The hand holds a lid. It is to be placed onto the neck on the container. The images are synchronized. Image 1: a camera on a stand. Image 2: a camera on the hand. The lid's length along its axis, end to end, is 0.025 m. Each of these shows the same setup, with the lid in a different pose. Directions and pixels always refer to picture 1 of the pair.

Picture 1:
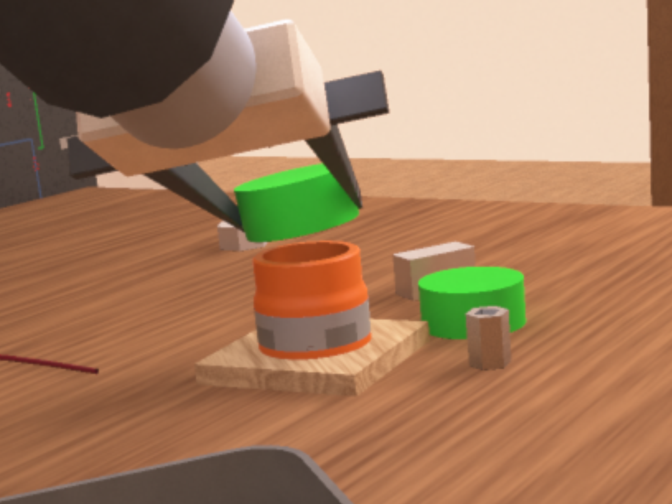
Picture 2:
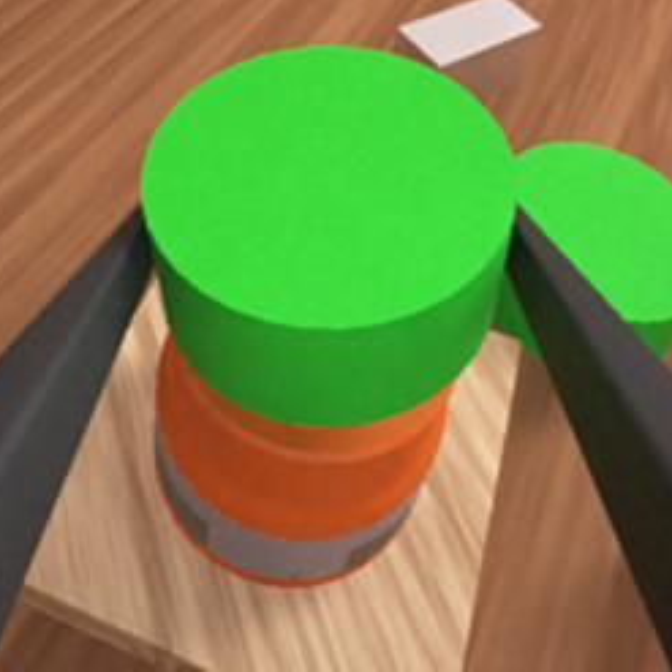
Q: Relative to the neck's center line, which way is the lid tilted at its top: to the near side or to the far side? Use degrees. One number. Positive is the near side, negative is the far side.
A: -2
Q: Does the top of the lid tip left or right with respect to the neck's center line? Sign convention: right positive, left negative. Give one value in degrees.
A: -8
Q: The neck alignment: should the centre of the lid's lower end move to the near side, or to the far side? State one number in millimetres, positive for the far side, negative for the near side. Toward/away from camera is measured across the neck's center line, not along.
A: 0

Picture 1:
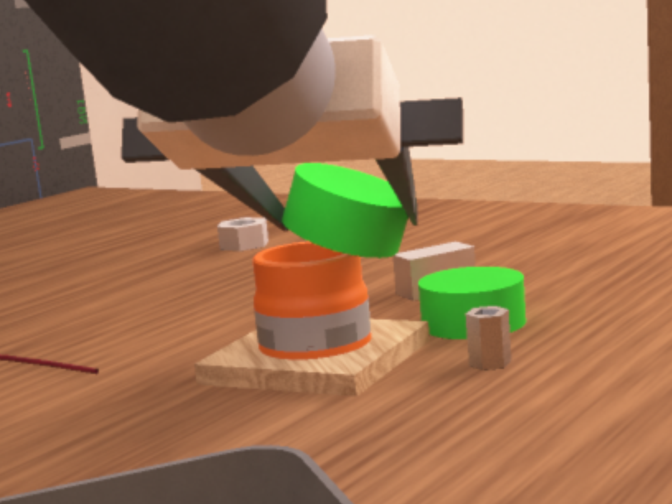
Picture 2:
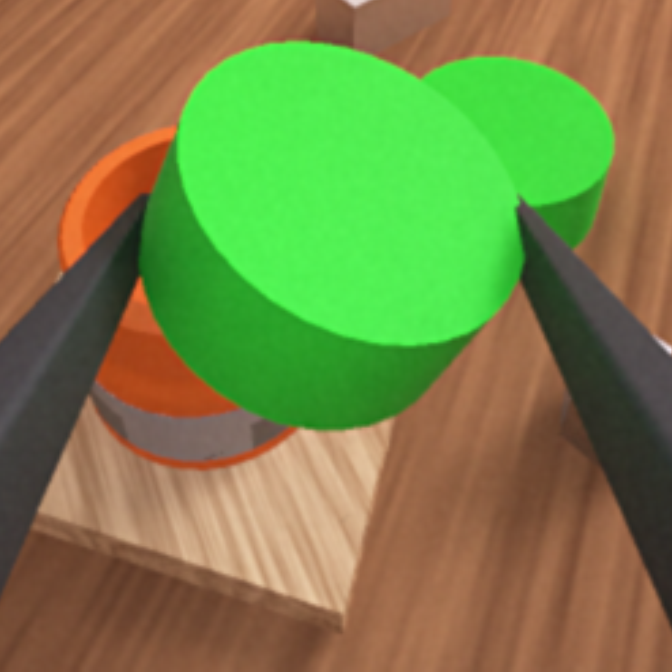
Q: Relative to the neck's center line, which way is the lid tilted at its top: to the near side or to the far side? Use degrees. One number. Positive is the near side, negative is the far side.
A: 6
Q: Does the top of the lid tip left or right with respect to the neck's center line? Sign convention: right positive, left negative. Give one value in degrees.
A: 20
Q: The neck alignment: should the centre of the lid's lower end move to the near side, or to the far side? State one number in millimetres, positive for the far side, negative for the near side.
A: 25

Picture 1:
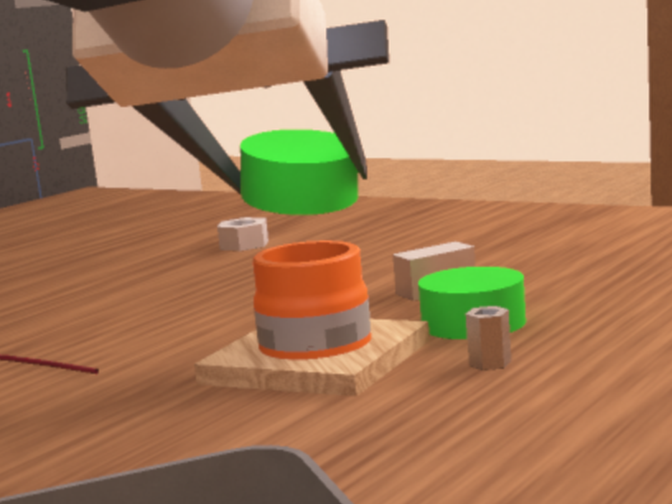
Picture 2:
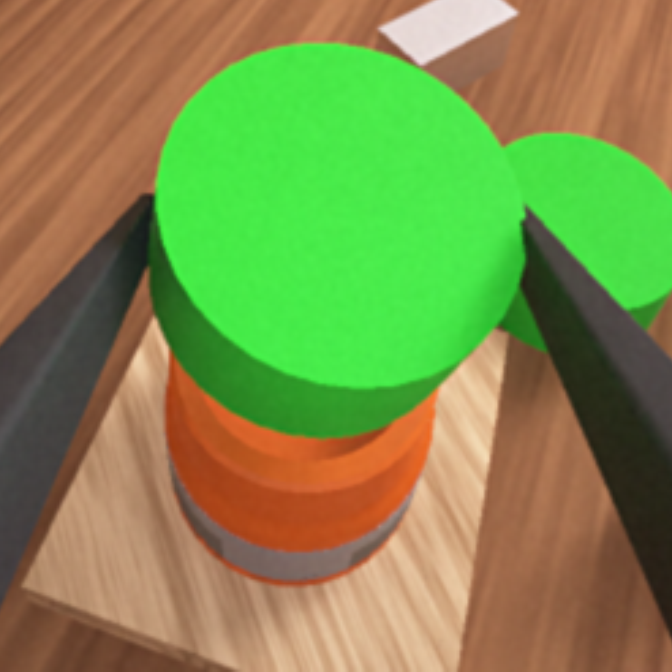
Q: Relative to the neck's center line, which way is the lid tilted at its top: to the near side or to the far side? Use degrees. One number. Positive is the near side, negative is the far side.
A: 9
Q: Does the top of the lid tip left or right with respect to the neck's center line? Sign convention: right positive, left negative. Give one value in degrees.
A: 6
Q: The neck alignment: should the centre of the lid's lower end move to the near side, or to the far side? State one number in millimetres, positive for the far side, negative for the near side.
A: 0
